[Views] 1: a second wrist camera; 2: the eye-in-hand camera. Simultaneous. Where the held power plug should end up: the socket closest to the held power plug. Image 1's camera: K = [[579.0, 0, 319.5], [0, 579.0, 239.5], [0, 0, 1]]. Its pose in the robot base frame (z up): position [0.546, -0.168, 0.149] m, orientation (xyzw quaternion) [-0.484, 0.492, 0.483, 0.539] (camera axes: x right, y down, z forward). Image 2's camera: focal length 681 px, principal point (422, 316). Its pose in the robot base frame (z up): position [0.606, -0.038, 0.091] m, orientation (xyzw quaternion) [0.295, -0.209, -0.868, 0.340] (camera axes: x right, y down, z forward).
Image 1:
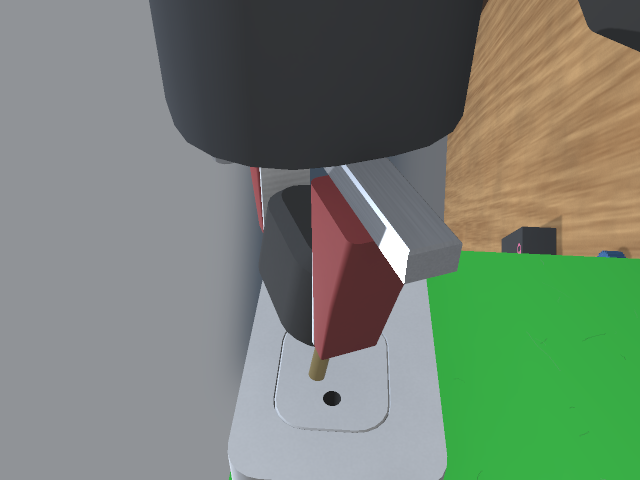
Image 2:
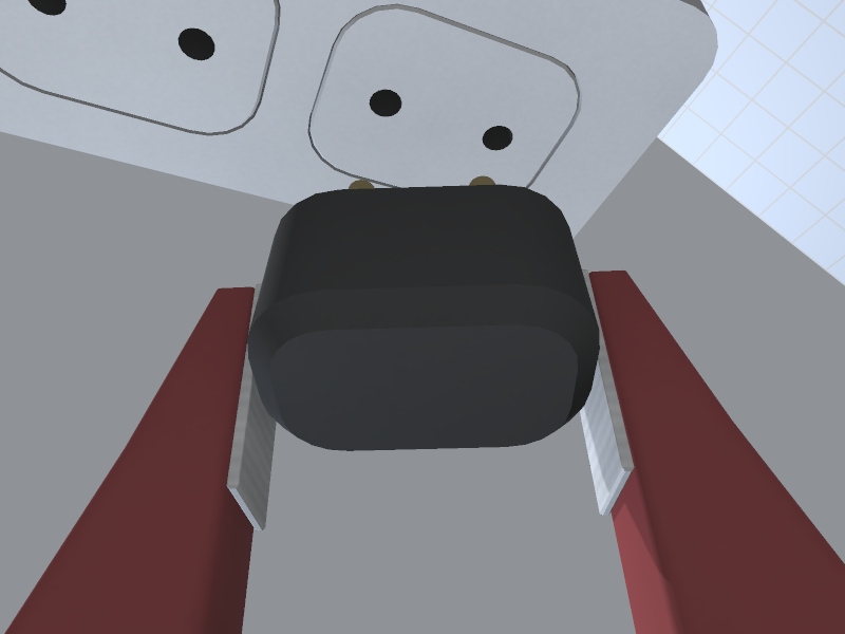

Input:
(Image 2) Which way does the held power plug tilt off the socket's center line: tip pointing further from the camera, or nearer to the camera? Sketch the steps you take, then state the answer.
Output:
If it were straight, the held power plug would be seen about 43° from end-on
It's seen about 32° from end-on
Its tail end leans 43 - 32 = 11° nearer to the camera, so its tip points further from the camera
=> Further
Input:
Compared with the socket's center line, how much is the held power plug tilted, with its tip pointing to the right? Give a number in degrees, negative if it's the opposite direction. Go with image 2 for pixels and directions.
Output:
1
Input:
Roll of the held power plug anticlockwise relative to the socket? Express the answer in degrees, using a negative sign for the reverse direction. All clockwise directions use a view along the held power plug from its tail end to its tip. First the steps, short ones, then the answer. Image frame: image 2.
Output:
Across its tip, its midline runs from (348, 190) to (495, 185)
Matched to the socket, that would run from (351, 164) to (488, 210)
So it's rolled about 23° anticlockwise
=> 23
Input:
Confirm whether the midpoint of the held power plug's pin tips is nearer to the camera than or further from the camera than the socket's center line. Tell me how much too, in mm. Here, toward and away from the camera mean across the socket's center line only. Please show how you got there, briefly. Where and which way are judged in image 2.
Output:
Image 2: tip at (421, 188), socket at (443, 121)
Image 1: tip at (304, 350), socket at (333, 370)
Let g be the gap along the axis, d the offset away from image 2's camera, and s the offset to the right in image 2
s ≈ -4.0 mm
In image 2 it looks 9.8 mm out along the axis: 0.61 g + 0.79 d + 0.02 s = 9.8
In image 1 it looks 5.1 mm out along the axis: 0.63 g - 0.32 d - 0.71 s = 5.1
Solving: g = 7.1 mm, d = 7.0 mm
=> Further, 7.0 mm
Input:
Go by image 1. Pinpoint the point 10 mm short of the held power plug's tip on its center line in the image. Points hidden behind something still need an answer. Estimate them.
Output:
(311, 323)
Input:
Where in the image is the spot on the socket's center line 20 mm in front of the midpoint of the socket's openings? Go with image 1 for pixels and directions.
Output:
(335, 320)
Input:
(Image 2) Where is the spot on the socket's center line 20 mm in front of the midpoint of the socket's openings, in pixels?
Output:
(450, 212)
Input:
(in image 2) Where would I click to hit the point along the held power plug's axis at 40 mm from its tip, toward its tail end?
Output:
(424, 374)
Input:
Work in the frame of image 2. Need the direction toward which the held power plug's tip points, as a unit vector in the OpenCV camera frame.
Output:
[-0.01, -0.67, 0.74]
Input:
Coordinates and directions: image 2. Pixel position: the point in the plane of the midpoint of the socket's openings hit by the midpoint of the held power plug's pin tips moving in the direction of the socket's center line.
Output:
(420, 158)
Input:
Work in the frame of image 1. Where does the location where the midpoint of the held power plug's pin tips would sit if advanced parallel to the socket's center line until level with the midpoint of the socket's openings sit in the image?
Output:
(305, 367)
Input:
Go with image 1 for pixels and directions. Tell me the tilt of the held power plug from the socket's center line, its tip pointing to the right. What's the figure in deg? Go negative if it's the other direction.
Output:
-10
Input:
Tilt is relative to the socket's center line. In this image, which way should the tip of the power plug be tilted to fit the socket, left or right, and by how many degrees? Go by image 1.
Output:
Right, 10 degrees
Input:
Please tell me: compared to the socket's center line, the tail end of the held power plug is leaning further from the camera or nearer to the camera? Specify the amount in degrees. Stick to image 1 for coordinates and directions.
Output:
Further, 5°
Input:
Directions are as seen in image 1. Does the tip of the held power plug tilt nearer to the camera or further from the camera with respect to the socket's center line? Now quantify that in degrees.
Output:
Nearer, 5°
